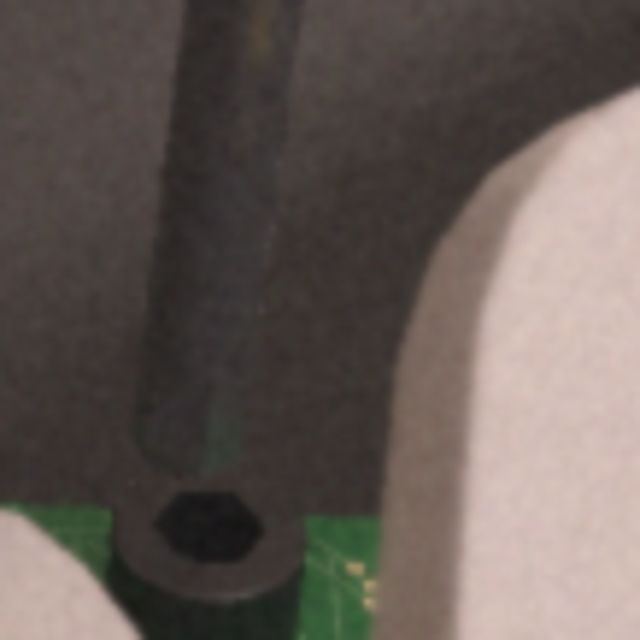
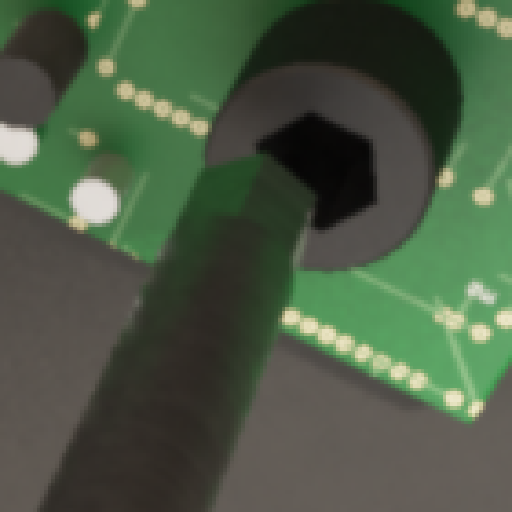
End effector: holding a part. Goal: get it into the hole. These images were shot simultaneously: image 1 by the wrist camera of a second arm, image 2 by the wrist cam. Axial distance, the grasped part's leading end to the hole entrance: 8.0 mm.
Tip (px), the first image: (183, 449)
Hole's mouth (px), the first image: (209, 526)
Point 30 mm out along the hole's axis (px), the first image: (240, 230)
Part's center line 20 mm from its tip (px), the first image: (210, 245)
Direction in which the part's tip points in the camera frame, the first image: [-0.11, 0.92, 0.38]
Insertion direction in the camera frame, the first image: [-0.08, 0.91, 0.41]
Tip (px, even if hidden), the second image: (253, 207)
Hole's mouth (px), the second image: (316, 172)
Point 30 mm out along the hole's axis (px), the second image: (212, 391)
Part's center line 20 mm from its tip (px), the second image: (192, 352)
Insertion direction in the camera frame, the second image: [0.38, -0.57, 0.73]
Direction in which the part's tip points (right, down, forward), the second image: [0.34, -0.56, 0.75]
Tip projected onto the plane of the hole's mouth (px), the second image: (279, 155)
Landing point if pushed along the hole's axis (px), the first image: (175, 525)

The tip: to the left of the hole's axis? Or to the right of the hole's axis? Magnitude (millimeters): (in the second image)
2.9 mm left

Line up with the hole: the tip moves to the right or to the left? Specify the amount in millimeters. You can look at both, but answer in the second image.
2.9 mm right

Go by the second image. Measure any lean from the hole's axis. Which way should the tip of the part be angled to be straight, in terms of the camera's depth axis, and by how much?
Toward the camera, 2°

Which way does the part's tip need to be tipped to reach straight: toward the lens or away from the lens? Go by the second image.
Toward the lens, by 2°.

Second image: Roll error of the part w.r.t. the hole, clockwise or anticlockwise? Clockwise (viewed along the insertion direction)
Clockwise

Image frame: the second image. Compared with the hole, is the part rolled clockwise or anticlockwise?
Clockwise
